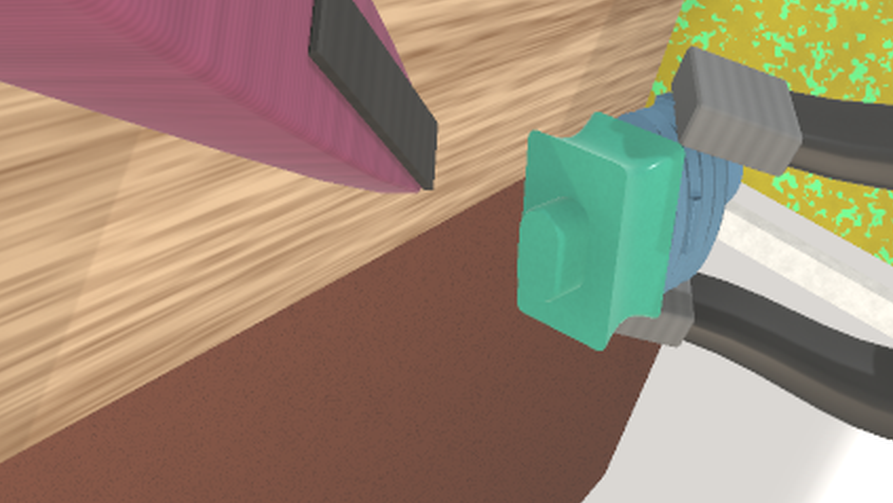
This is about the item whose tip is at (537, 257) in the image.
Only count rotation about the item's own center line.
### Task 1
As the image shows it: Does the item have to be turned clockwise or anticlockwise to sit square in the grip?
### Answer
clockwise
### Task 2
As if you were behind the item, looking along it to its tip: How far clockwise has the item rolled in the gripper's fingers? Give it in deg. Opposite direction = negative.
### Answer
19.1
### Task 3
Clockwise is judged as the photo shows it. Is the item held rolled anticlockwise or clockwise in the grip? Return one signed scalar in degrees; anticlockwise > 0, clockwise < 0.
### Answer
19.1
